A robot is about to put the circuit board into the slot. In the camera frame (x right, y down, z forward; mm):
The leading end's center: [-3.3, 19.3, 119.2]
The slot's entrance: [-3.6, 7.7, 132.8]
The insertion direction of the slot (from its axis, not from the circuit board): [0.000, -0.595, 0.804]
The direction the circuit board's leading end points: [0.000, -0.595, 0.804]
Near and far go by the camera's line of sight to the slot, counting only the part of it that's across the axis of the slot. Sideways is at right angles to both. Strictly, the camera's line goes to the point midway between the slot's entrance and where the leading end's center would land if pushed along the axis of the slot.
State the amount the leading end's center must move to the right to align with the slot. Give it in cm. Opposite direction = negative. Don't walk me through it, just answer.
-0.04

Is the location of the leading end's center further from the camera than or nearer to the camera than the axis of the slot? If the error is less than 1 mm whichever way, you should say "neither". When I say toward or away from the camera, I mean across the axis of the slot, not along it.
Further

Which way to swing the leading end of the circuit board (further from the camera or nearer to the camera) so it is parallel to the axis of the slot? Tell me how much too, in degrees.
0°
